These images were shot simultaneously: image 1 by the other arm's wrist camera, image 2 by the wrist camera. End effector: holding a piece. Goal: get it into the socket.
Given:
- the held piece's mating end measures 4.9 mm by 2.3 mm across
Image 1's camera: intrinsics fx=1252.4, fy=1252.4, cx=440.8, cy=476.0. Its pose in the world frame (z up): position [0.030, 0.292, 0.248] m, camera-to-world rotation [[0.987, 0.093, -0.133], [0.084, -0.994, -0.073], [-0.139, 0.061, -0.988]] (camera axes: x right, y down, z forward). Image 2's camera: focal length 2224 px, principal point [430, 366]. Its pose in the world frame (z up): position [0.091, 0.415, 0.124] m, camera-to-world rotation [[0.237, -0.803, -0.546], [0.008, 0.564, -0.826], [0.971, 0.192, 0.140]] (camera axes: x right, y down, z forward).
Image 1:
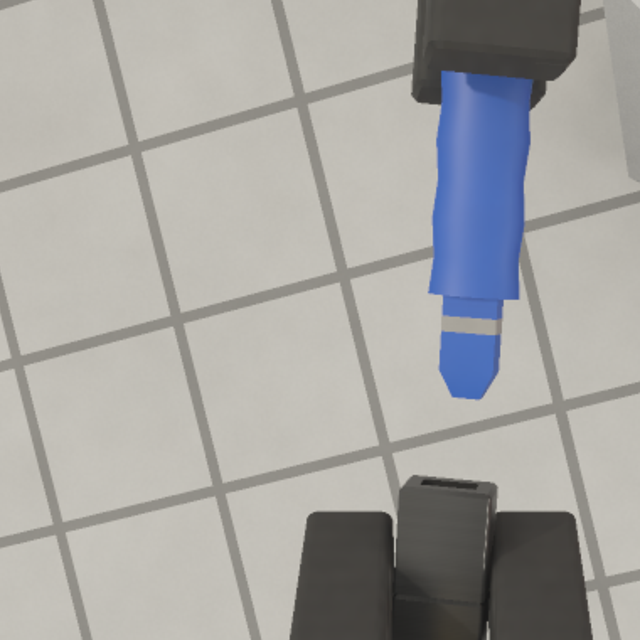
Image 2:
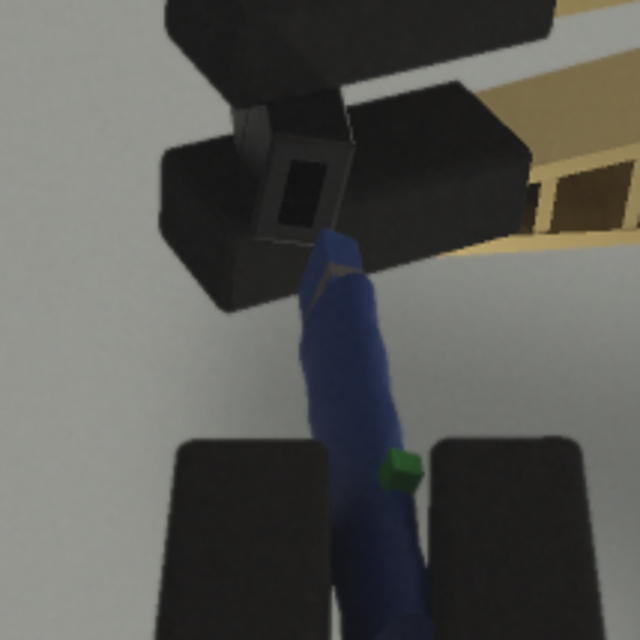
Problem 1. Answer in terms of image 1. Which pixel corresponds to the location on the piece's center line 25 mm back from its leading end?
[485, 109]
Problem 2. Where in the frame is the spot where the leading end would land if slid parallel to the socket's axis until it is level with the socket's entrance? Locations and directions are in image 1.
[461, 486]
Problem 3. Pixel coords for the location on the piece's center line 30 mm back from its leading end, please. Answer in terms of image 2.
[374, 551]
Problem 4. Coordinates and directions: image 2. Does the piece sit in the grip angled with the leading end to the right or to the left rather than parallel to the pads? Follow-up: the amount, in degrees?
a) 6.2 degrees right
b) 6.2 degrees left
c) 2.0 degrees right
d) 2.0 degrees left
b
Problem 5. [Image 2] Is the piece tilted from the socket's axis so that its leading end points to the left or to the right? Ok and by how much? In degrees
Right, 1.0 degrees
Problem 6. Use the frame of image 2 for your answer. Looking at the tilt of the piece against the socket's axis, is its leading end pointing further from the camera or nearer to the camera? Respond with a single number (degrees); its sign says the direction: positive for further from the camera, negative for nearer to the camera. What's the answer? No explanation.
-0.2
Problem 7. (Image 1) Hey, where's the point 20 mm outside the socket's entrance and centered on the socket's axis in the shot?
[464, 263]
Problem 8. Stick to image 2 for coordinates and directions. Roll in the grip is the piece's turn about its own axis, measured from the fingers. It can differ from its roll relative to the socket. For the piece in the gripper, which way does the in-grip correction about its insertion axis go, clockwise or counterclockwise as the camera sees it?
counterclockwise
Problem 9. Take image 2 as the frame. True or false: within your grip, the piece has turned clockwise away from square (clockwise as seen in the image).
True
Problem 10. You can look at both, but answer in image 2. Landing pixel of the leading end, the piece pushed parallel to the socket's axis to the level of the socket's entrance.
[310, 180]
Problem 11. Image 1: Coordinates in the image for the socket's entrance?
[449, 484]
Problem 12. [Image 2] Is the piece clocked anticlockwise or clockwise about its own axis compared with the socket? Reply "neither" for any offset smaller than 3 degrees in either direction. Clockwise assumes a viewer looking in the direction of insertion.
Clockwise
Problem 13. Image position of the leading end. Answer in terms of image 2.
[323, 246]
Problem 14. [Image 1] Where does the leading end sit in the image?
[467, 397]
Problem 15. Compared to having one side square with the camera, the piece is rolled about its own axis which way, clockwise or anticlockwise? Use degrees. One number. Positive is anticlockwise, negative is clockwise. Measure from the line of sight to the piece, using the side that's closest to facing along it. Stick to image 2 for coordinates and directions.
-27.7
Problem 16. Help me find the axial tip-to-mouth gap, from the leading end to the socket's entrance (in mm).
8 mm
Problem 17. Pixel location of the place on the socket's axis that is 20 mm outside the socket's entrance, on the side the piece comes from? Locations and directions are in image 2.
[335, 367]
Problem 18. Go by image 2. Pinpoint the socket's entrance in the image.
[302, 194]
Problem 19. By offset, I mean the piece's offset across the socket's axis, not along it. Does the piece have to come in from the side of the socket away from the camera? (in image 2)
No
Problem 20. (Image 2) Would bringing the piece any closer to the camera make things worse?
Yes
